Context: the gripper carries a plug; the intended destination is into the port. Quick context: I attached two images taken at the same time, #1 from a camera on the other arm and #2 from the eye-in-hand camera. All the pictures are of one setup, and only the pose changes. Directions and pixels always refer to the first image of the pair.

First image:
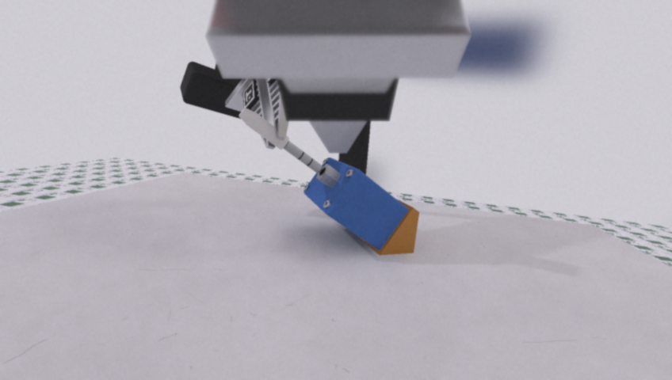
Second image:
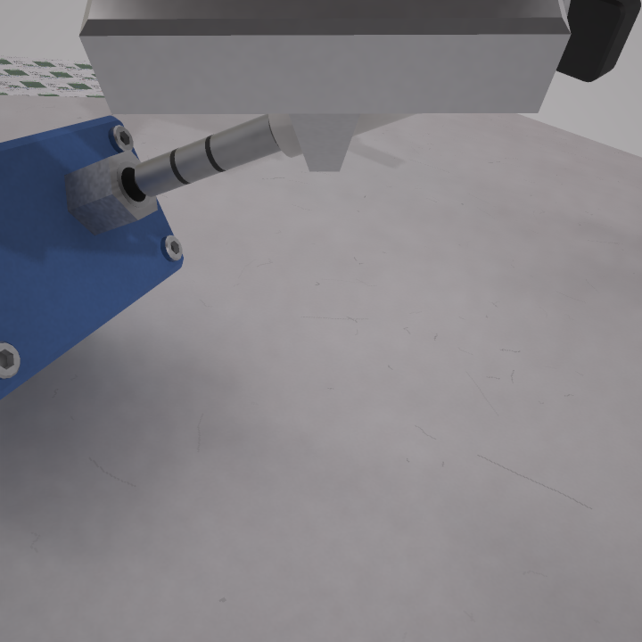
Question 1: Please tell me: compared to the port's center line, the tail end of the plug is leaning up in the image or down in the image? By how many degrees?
0°
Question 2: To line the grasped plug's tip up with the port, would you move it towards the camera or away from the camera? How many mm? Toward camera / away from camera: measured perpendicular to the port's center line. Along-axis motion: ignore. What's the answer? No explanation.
0.0 mm
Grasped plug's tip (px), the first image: (320,169)
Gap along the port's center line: 2.1 mm

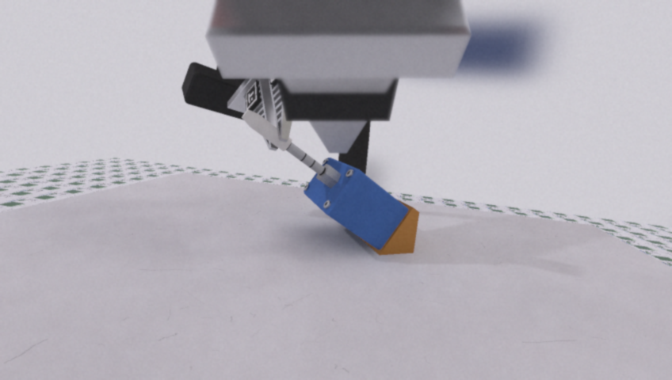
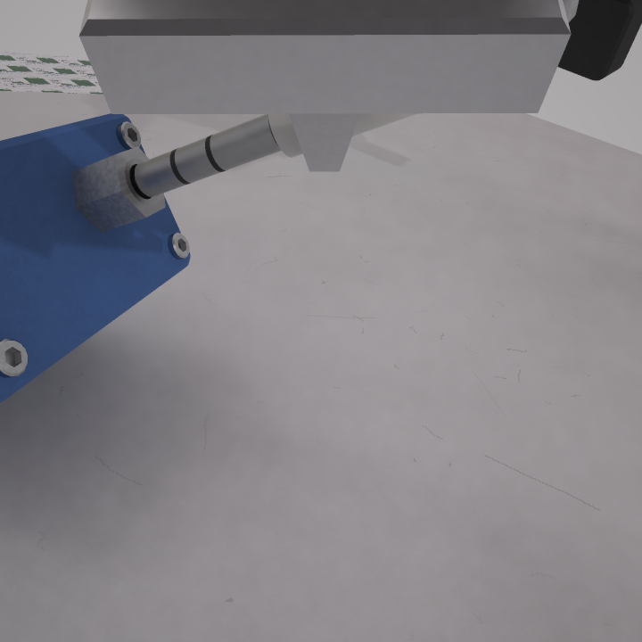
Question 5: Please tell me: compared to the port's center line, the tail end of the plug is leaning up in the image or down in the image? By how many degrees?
0°
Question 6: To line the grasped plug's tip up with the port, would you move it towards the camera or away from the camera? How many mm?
0.0 mm
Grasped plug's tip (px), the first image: (322,171)
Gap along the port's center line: 0.2 mm

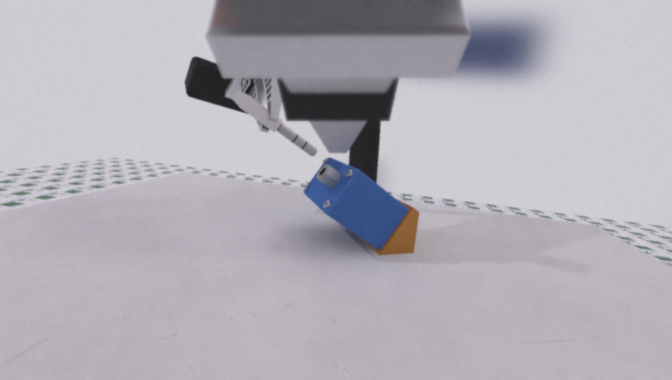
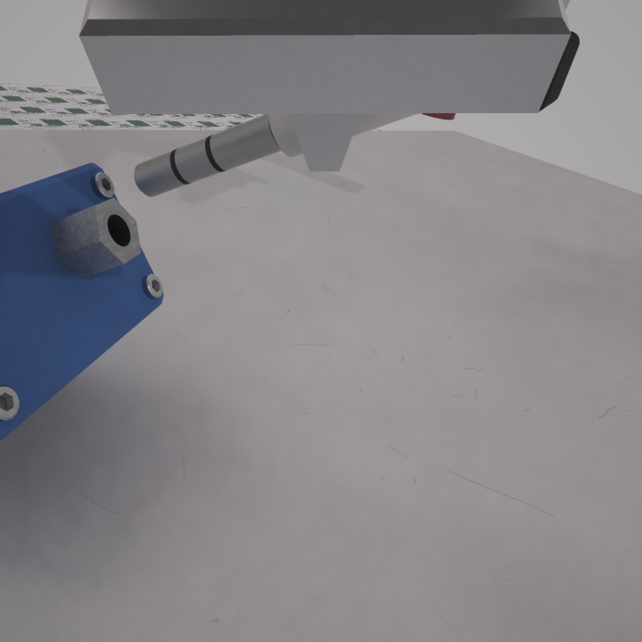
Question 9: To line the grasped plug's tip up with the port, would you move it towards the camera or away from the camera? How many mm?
Towards, 2.7 mm
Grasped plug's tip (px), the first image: (315,153)
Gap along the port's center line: 11.1 mm

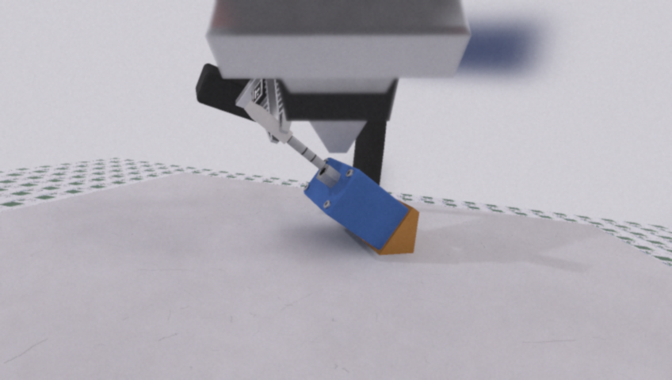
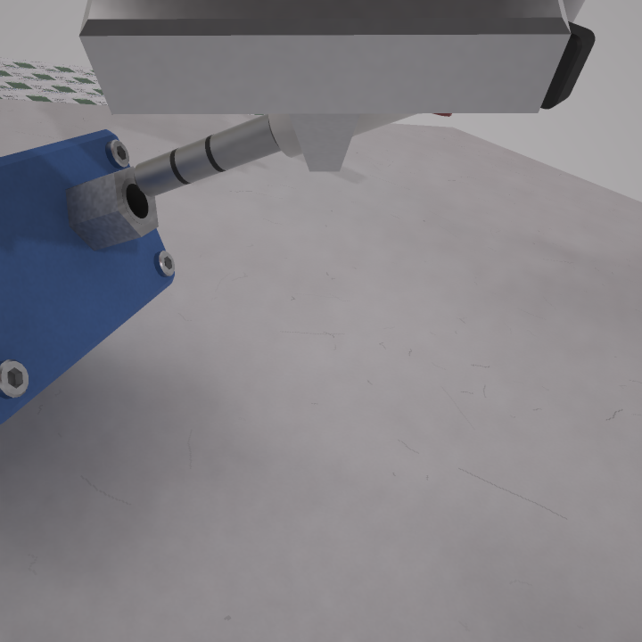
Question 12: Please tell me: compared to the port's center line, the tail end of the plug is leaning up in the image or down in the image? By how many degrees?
Up, 2°
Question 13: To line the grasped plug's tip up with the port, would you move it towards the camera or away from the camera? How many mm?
Away, 1.0 mm
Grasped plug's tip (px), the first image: (323,166)
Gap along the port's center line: 2.0 mm

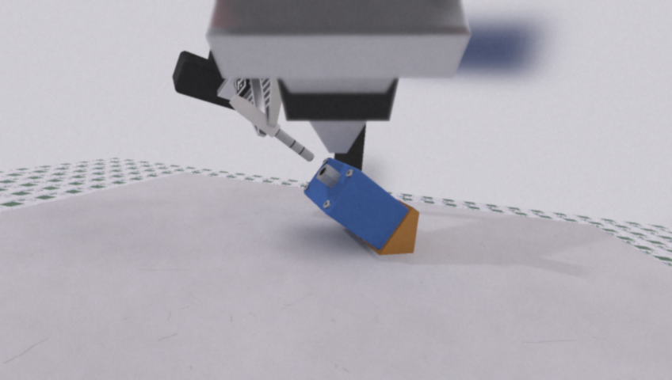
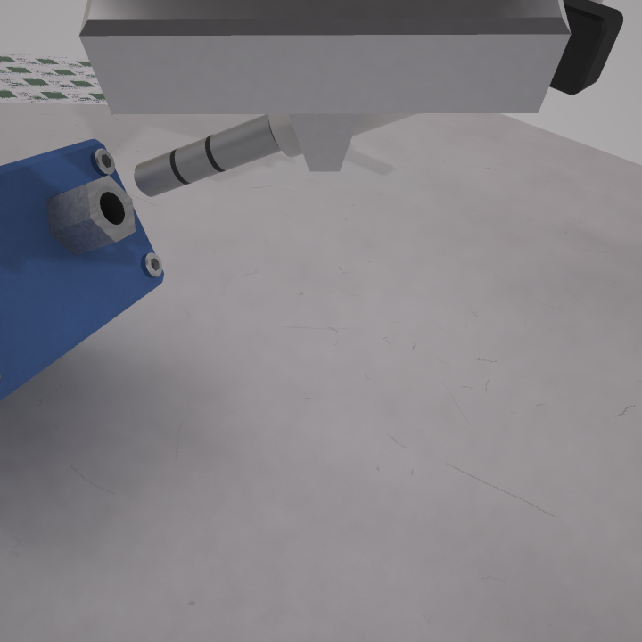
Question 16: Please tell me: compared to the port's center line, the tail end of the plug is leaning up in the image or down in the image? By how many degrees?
0°
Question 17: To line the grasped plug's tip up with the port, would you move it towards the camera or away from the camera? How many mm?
Towards, 2.3 mm
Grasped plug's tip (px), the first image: (312,158)
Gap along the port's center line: 10.8 mm
